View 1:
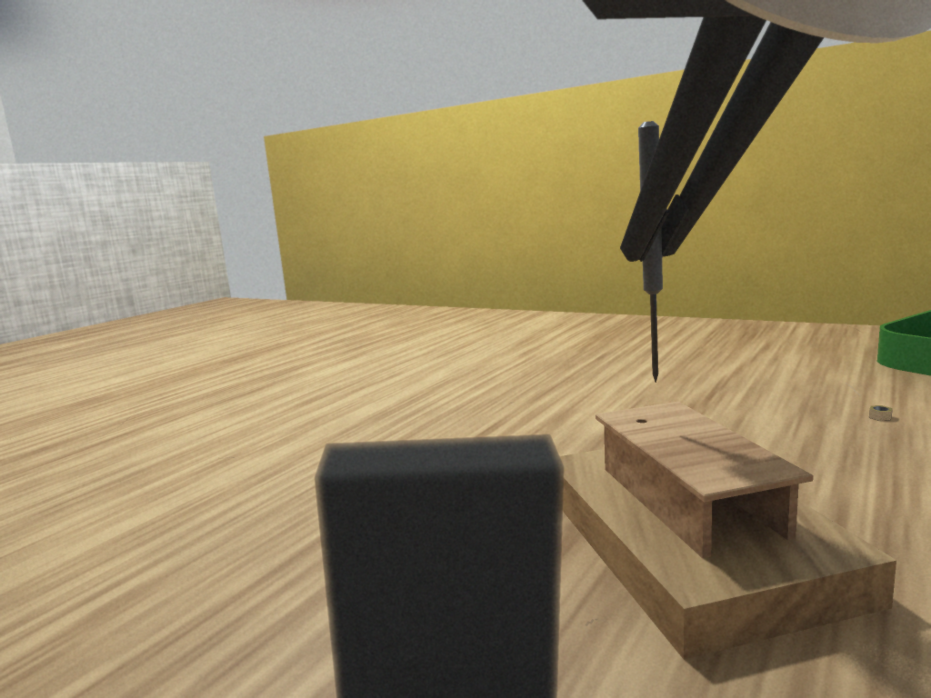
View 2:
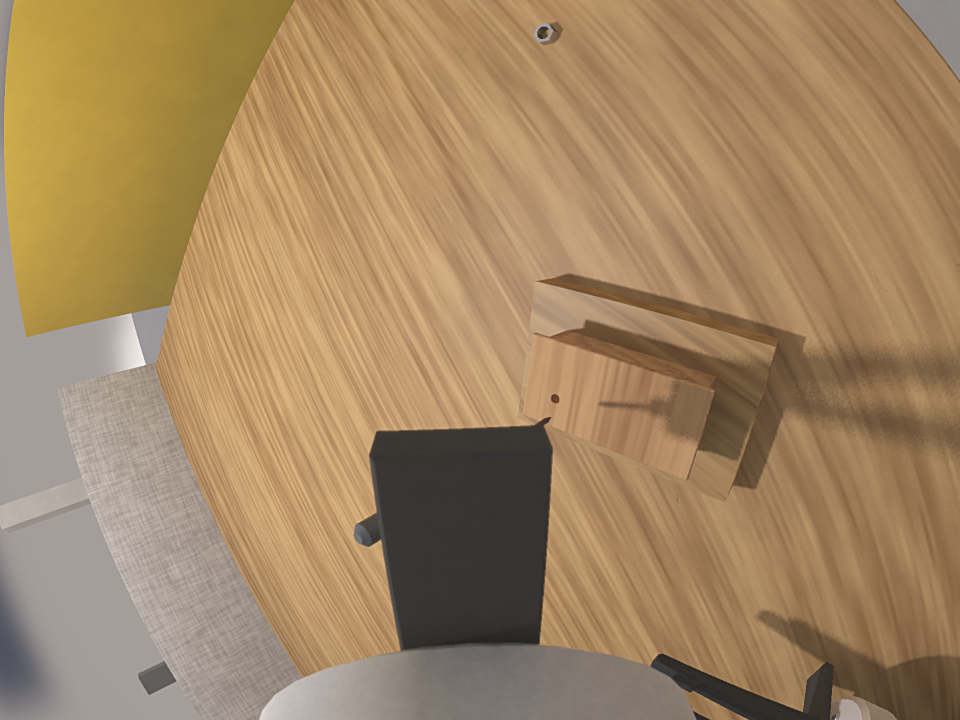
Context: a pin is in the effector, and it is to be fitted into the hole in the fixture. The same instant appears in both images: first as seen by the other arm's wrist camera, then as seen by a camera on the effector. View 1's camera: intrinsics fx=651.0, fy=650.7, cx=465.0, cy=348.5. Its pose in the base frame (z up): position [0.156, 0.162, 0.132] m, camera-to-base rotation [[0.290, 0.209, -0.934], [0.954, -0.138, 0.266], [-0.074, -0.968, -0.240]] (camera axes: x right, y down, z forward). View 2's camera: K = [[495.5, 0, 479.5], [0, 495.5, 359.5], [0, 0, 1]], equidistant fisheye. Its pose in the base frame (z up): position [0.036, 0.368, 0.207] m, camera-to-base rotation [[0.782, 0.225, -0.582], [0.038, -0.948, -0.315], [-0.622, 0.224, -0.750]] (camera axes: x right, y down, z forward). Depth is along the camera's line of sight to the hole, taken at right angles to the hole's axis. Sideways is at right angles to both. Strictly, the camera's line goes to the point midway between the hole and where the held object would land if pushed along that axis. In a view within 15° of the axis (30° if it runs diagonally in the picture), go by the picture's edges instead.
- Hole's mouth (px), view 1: (641, 420)
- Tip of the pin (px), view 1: (655, 382)
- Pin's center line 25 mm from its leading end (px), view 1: (653, 316)
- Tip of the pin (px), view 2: (551, 417)
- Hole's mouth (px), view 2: (555, 399)
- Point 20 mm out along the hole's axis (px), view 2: (528, 414)
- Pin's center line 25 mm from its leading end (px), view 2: (513, 442)
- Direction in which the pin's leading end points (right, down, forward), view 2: [0.62, -0.25, 0.74]
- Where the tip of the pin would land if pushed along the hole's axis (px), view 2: (573, 403)
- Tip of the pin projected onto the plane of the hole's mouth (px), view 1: (655, 427)
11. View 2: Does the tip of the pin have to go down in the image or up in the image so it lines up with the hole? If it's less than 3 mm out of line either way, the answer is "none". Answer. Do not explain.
Up
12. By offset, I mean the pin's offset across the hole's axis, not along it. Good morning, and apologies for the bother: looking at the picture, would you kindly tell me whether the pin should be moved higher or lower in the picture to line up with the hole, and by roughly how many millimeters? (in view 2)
Higher, by 5.4 mm
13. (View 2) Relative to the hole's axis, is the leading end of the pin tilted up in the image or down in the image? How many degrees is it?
1.2 degrees up
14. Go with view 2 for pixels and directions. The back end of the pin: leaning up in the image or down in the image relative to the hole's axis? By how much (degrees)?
1.2 degrees down
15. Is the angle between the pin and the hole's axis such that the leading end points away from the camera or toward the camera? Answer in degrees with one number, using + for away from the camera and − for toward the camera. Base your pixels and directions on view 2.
-1.0
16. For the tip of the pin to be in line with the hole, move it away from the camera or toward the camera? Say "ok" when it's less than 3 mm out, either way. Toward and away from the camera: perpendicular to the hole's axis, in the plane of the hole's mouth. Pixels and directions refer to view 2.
Away
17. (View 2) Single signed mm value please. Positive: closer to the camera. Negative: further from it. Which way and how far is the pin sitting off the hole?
6.8
